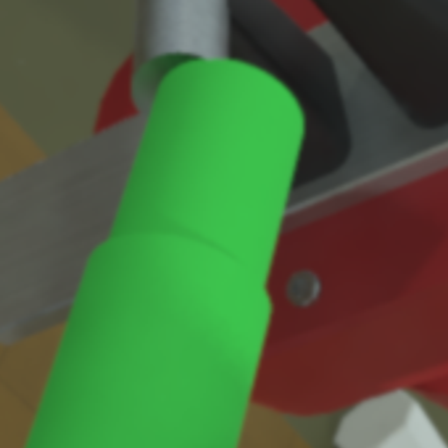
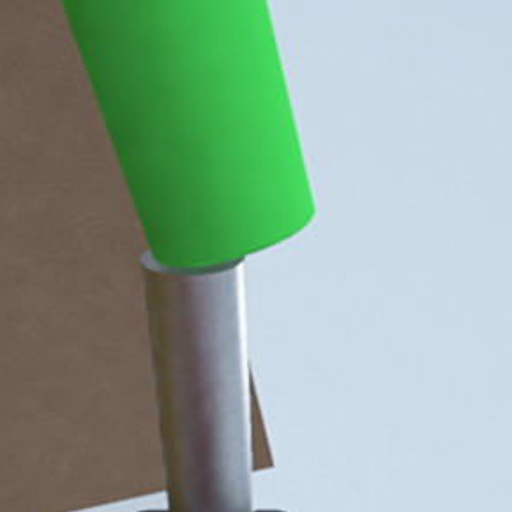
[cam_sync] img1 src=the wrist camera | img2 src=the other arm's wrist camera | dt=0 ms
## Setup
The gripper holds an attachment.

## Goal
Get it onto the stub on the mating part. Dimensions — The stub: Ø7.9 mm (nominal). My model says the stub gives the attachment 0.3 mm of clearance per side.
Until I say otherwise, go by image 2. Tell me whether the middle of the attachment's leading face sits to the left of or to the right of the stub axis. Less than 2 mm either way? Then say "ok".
Right
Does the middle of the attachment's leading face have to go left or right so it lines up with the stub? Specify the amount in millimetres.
Left, 3.1 mm
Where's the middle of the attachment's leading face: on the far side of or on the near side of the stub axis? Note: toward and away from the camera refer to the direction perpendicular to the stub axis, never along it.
Near side
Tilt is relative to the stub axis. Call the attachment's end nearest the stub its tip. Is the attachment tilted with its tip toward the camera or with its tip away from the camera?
It's tilted 3° with its tip toward the camera.
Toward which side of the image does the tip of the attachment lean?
Right
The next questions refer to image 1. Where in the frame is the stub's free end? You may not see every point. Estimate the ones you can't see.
(180, 92)
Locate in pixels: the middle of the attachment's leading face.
(230, 113)
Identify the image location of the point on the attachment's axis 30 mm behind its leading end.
(136, 435)
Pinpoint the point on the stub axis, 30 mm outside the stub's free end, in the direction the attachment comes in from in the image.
(174, 388)
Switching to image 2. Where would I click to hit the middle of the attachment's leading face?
(234, 235)
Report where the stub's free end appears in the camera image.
(193, 257)
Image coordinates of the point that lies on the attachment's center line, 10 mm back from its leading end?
(189, 83)
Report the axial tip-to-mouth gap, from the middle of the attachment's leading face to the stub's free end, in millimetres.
2.4 mm
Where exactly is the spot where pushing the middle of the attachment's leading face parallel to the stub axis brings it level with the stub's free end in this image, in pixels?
(235, 267)
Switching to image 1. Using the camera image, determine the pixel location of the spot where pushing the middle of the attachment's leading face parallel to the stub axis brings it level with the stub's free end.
(230, 93)
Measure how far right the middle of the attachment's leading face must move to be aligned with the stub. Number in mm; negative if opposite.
-4.1
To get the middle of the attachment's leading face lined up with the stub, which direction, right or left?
Left
